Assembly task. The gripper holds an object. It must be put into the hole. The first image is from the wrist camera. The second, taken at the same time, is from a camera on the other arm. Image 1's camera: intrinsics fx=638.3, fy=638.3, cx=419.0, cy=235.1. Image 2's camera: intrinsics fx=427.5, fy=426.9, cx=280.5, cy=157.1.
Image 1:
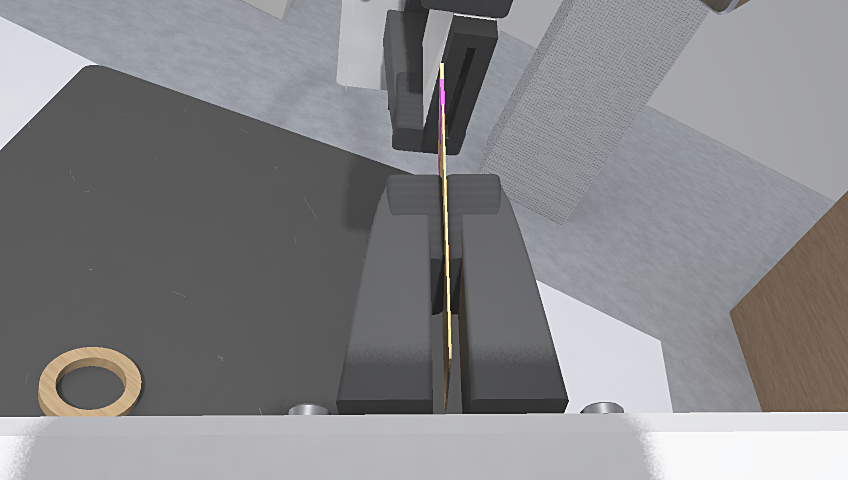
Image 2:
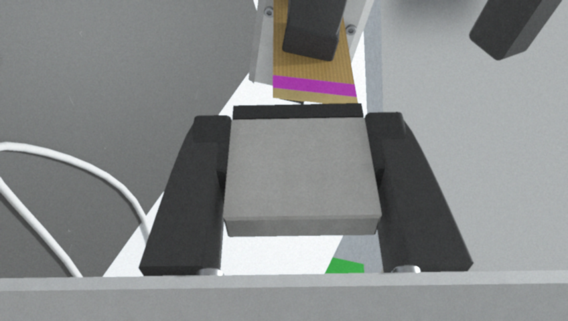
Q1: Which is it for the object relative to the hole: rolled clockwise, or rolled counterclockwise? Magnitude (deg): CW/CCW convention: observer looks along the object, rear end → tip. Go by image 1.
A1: 10° counterclockwise

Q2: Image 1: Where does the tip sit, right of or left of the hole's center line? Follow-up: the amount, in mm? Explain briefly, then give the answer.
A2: Tip at (440, 112), hole at (457, 97)
Gap along the axis ≈ 10.6 mm
Pushed straight in, it lands at (439, 74)
Its miss has a component of 17.0 px left
Scale that way ≈ 4.67 px/mm
Offset = 17.0 / 4.67 = 3.6 mm
Answer: 3.6 mm left

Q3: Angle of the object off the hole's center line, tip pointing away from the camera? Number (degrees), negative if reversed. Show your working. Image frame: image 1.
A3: If it were straight, the object would be seen about 49° from end-on
It's seen about 49° from end-on
Its rear end leans 49 - 49 = 0°
Answer: 0

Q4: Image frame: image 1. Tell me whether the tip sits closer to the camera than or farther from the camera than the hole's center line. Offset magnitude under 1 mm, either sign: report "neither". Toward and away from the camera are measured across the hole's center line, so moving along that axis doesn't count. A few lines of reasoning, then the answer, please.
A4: Image 1: tip at (440, 112), hole at (457, 97)
Image 2: tip at (316, 102), hole at (297, 115)
Let g be the gap along the axis, d the offset away from image 1's camera, and s the offset to the right in image 1
s ≈ -3.6 mm
In image 1 it looks 2.9 mm out along the axis: 0.73 g + 0.68 d + 0.01 s = 2.9
In image 2 it looks 6.0 mm across the axis (right is positive): -0.96 d + 0.26 s = 6.0
Solving: g = 10.8 mm, d = -7.2 mm
Answer: Closer
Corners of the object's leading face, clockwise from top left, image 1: (440, 65), (443, 65), (440, 152), (437, 152)
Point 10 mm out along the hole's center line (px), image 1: (458, 132)
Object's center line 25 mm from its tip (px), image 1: (443, 218)
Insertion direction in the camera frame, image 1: [0.00, -0.86, 0.51]
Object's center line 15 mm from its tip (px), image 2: (313, 70)
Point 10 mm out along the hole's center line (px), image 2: (296, 91)
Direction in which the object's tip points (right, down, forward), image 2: [0.01, 0.78, -0.63]
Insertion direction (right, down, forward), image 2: [0.01, 0.78, -0.63]
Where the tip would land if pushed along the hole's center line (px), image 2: (318, 127)
